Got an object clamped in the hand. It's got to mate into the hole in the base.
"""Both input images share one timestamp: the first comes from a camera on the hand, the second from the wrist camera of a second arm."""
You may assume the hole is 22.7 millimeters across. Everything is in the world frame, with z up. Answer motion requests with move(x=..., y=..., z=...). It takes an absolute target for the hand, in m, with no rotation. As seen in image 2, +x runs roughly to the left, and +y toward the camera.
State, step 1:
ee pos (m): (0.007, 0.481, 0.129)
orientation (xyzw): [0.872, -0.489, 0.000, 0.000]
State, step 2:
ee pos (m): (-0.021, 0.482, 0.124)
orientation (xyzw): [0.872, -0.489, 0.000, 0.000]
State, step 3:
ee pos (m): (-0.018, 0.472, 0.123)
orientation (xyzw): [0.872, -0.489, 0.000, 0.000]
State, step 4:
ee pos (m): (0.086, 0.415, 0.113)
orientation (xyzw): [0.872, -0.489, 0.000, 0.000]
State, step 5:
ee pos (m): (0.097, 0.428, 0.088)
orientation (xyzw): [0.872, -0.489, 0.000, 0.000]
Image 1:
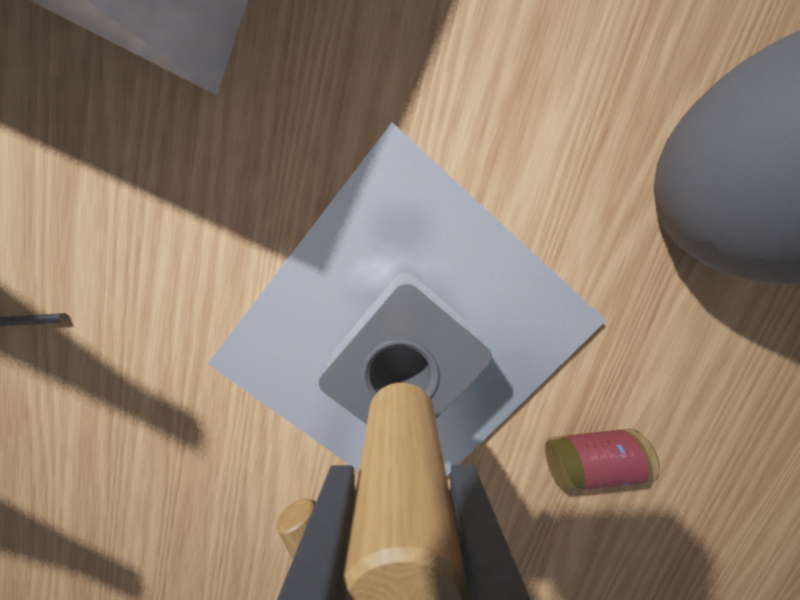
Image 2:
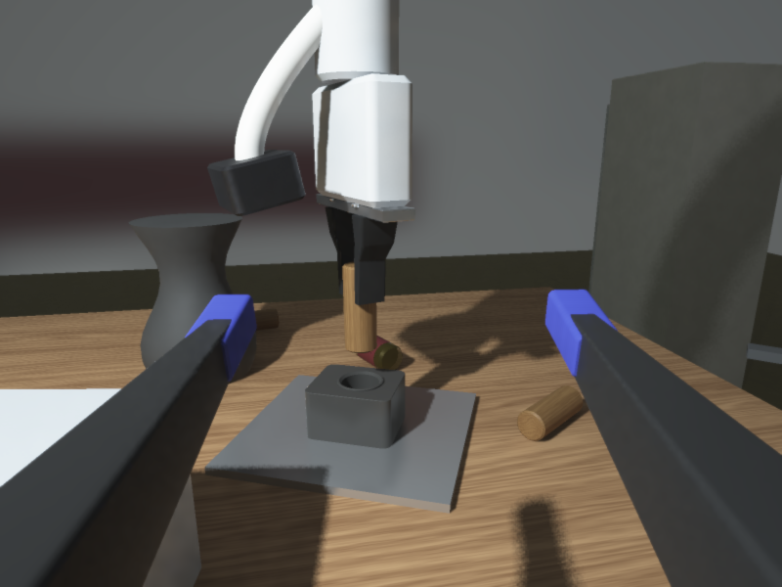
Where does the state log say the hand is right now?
(0.097, 0.428, 0.088)
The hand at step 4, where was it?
(0.086, 0.415, 0.113)
